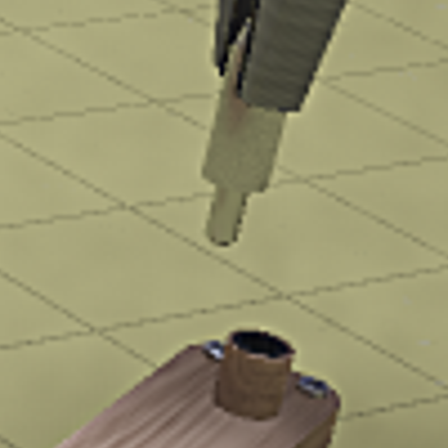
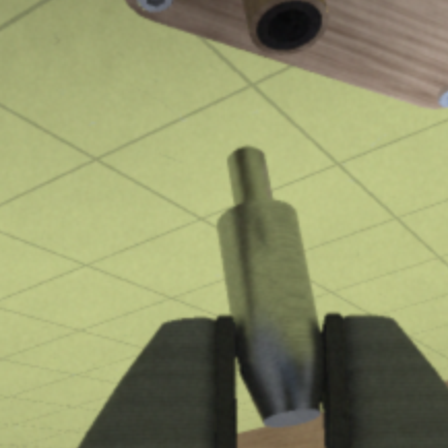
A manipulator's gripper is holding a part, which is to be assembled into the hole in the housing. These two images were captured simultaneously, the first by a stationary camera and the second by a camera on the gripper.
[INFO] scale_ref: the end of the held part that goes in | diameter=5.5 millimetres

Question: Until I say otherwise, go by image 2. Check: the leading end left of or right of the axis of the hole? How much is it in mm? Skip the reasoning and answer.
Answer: left, 9.8 mm
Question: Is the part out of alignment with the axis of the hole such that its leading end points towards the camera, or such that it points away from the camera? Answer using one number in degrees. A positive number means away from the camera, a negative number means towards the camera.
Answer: 1
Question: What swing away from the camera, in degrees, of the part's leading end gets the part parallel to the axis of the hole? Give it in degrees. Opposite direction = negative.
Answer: -1
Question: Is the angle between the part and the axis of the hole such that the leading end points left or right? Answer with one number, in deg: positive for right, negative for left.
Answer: 1
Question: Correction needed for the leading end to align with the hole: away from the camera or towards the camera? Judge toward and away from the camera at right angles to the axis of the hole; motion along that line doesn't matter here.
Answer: towards
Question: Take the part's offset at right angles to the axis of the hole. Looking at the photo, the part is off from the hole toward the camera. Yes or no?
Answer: No
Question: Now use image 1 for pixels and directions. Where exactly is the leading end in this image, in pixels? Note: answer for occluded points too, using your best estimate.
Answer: (219, 240)
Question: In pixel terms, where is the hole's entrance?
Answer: (260, 344)
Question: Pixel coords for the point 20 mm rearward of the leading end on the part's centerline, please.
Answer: (247, 128)
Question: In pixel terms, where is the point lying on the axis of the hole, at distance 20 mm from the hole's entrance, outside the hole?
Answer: (289, 234)
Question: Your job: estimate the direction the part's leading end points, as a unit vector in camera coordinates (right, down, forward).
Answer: [-0.18, 0.91, 0.38]
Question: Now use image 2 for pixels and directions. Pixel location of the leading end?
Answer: (245, 154)
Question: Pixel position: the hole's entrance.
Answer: (289, 26)
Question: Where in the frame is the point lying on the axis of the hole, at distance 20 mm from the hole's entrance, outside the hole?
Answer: (318, 147)
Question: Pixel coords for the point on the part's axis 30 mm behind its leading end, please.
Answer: (279, 349)
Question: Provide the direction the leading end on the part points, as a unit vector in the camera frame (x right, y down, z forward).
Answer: [-0.17, -0.93, 0.34]
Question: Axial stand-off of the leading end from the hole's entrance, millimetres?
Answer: 13.6 mm
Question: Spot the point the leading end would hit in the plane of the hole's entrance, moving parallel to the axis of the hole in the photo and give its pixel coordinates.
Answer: (229, 76)
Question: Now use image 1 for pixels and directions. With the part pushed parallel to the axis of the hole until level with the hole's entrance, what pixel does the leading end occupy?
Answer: (200, 314)
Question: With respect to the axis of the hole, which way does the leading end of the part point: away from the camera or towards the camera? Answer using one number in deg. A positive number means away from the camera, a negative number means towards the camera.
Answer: -1
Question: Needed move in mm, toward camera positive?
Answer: 6.0 mm
